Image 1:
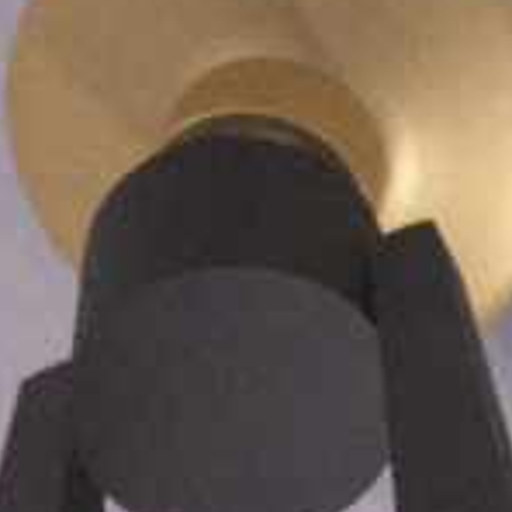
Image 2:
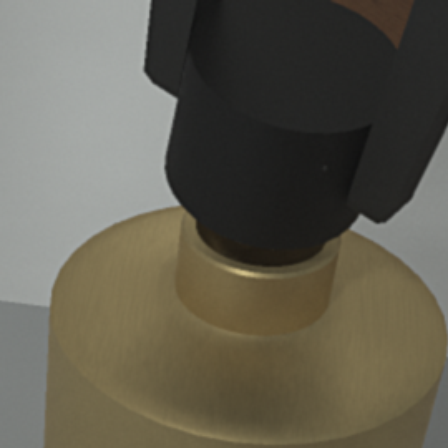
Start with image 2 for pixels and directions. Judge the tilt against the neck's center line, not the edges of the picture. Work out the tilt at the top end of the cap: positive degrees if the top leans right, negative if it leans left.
+6°
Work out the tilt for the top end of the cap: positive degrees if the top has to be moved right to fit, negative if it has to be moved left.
-6°
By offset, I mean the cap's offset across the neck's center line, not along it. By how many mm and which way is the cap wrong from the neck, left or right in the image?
0.6 mm left
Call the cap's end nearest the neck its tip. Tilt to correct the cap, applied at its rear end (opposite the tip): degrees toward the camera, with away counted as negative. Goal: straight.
-9°
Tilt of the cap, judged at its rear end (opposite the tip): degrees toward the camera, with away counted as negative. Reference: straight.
9°
